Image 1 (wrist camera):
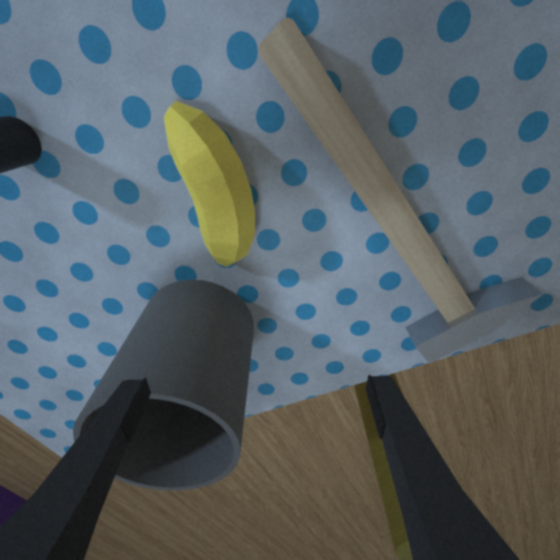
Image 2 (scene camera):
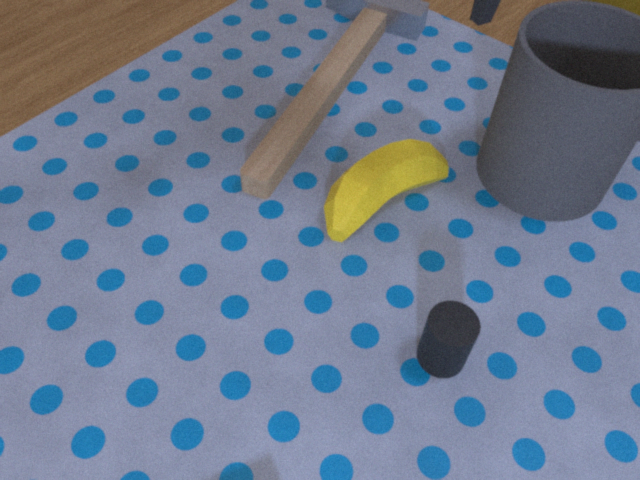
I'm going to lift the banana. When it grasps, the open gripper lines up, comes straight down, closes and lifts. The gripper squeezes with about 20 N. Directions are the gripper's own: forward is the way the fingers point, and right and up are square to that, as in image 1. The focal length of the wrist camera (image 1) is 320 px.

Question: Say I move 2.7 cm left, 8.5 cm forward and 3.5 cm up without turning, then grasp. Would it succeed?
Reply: No.

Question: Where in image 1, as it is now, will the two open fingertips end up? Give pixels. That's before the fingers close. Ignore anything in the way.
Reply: [139, 208] and [284, 205]

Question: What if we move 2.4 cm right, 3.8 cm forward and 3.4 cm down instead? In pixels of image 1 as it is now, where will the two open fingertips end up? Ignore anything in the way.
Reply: [239, 370] and [389, 368]

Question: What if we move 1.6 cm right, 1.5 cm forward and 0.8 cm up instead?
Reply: [201, 338] and [404, 335]
